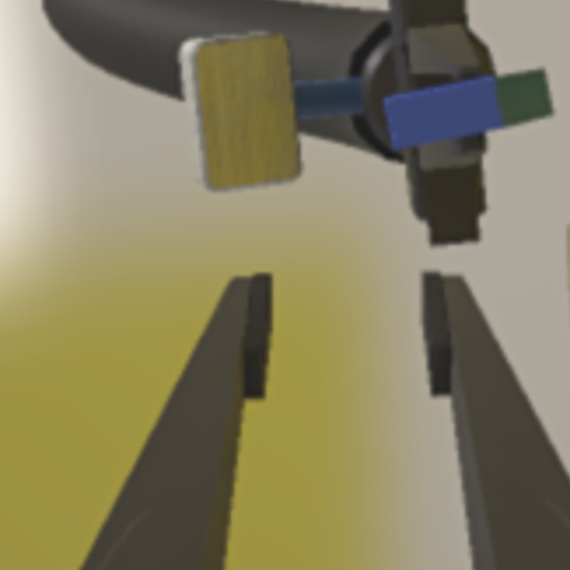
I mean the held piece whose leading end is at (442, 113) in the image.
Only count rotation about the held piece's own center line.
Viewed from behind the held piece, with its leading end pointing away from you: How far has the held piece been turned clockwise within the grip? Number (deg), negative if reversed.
6

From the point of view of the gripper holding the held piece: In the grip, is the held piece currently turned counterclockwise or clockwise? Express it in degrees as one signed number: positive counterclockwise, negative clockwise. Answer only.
-6

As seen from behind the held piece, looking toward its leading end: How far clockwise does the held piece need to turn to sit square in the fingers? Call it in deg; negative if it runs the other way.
-6

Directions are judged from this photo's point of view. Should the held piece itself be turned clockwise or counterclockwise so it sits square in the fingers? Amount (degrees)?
clockwise, 6 deg
